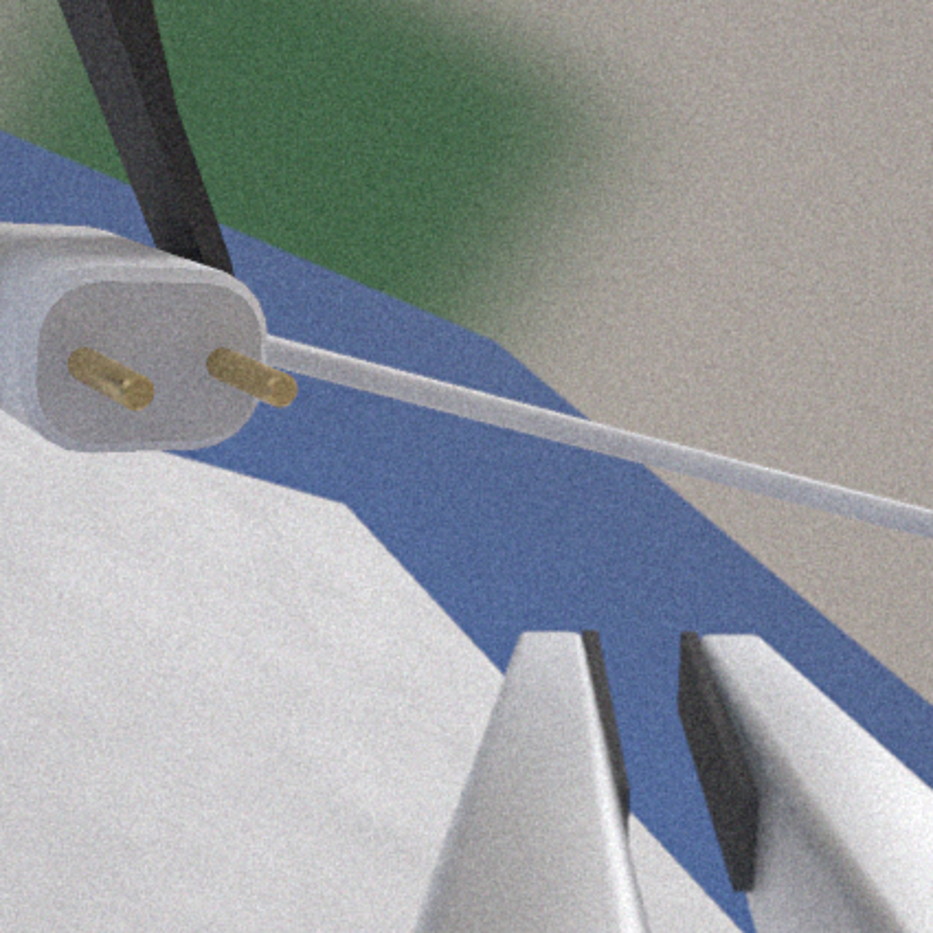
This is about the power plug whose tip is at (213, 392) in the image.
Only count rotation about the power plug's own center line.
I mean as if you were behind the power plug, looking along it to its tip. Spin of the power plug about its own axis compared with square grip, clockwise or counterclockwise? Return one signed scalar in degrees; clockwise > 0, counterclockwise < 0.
-26
